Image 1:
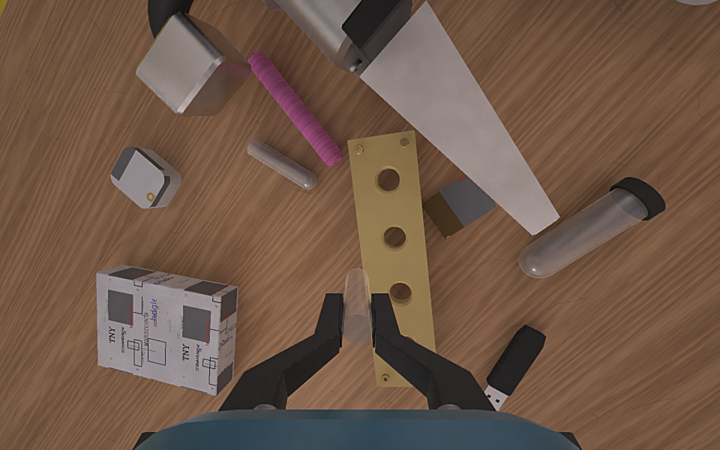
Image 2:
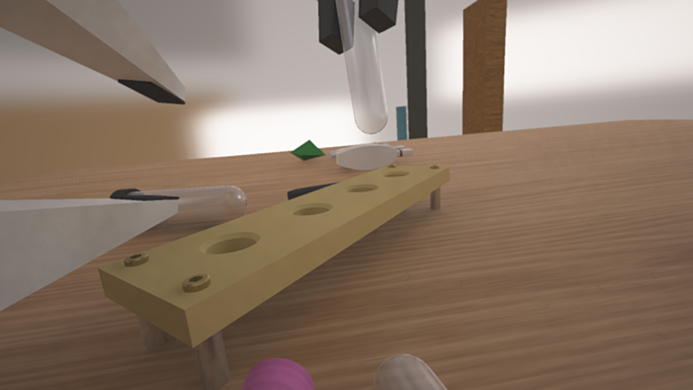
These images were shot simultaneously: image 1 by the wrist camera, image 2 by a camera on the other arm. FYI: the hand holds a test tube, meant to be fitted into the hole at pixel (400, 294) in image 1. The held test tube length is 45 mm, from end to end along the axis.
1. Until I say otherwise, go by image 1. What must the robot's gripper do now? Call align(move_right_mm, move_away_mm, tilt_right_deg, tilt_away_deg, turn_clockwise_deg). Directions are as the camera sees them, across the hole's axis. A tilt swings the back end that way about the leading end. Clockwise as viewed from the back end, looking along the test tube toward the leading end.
align(22.9, 9.3, -11, -2, 0)

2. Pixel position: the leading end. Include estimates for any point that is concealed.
[357, 275]

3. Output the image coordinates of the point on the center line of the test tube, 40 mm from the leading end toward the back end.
[357, 320]

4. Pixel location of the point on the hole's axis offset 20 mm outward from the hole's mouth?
[398, 309]

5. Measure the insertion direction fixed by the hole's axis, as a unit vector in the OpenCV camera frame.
[0.18, -0.13, 0.97]

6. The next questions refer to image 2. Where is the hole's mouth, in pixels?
[360, 188]

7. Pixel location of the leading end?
[373, 133]

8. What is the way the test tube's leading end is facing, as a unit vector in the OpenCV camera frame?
[0.16, 0.99, 0.05]

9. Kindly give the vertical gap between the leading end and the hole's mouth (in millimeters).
22 mm

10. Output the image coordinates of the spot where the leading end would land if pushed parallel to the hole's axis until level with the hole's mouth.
[377, 203]

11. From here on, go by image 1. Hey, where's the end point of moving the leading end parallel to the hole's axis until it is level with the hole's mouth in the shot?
[364, 263]

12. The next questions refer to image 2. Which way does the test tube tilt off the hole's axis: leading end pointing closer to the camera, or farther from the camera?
closer

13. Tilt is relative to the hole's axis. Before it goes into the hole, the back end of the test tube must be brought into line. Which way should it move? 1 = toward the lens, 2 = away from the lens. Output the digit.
1
